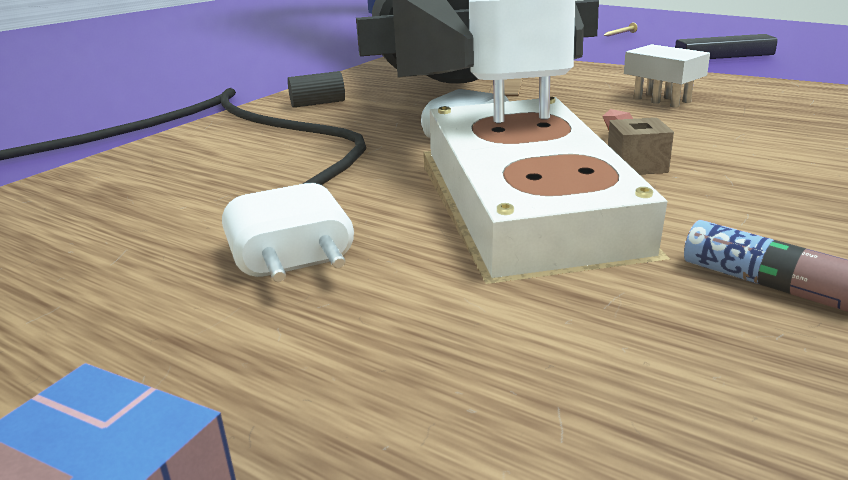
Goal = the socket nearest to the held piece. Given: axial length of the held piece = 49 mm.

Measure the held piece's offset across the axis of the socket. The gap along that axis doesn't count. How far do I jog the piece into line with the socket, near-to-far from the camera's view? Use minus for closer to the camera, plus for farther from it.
-2.7 mm
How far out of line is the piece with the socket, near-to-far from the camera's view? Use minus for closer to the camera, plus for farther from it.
+2.7 mm
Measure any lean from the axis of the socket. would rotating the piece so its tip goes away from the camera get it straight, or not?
yes
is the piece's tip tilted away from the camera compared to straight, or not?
no
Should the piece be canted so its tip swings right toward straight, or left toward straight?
Left
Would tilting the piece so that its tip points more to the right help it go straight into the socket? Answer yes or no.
no
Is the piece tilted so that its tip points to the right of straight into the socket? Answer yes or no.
yes
